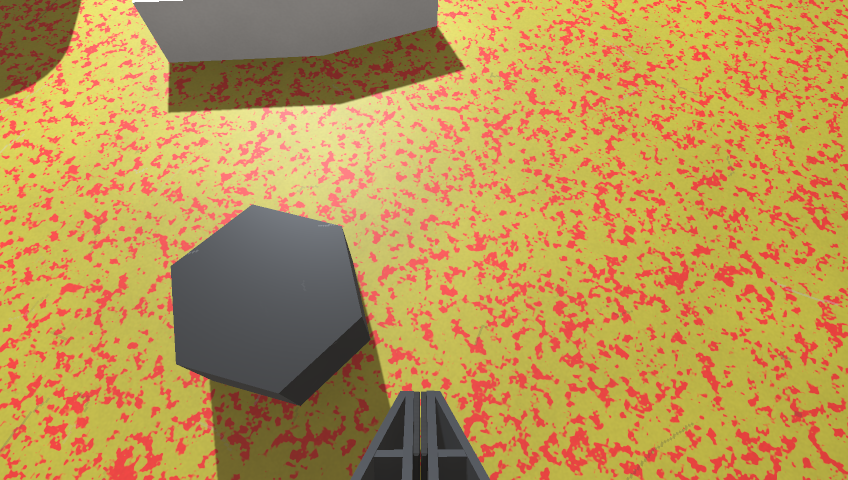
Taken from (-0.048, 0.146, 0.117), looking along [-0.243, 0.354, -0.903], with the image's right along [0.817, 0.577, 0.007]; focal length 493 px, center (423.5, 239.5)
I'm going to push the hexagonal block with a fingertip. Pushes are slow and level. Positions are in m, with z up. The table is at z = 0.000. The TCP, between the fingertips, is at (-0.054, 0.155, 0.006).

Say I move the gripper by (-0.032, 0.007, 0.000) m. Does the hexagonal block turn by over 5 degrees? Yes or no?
Yes

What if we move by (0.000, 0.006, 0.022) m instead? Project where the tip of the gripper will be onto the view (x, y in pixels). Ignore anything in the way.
(441, 373)
